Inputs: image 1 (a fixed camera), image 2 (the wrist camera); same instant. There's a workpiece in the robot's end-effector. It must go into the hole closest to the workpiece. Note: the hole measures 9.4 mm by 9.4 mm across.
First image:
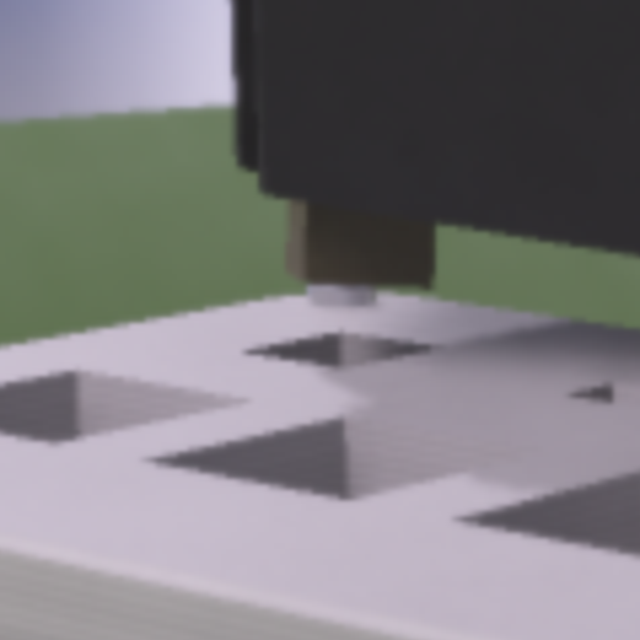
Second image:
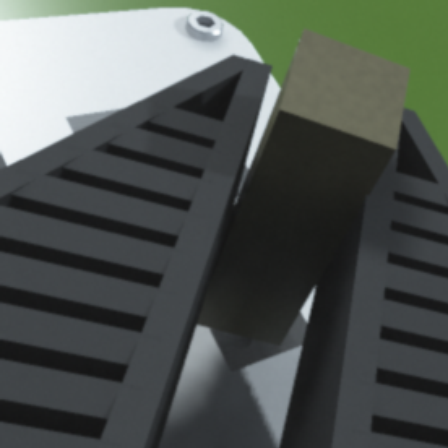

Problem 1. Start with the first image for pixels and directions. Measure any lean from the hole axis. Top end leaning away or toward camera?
away
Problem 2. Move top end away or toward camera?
toward
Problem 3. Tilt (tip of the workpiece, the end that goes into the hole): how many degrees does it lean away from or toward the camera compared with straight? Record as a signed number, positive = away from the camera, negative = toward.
-4°
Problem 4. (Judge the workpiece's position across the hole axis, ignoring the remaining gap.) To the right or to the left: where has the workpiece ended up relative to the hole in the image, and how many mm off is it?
To the right, 1 mm
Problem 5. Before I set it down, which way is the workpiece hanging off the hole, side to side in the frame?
Right
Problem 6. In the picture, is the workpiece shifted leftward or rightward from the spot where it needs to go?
It's shifted rightward.
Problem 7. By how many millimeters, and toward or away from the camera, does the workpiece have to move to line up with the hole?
1 mm away from the camera.
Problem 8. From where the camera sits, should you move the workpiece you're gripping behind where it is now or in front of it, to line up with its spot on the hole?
Behind
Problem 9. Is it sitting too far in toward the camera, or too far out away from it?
Too far in toward the camera
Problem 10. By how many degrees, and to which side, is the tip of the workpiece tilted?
4° to the left
